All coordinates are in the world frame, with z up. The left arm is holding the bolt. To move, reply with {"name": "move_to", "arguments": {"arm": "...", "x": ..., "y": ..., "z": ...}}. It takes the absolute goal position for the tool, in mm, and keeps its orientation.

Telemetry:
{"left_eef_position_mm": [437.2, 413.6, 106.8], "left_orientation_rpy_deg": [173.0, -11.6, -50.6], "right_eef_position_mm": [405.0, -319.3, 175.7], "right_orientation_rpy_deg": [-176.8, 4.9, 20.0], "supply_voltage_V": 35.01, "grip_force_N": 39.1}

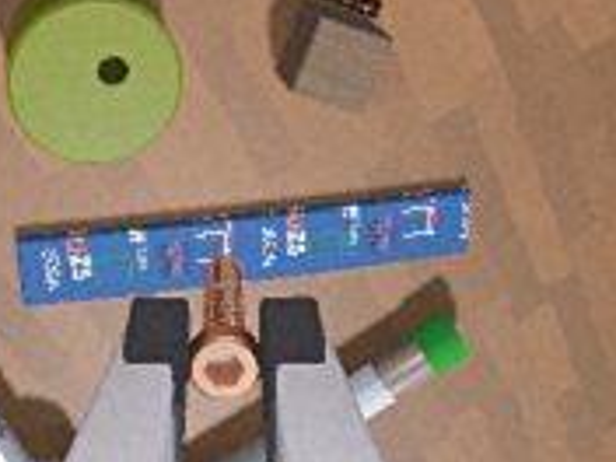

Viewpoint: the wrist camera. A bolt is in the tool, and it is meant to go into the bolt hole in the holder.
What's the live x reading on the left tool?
437.2 mm
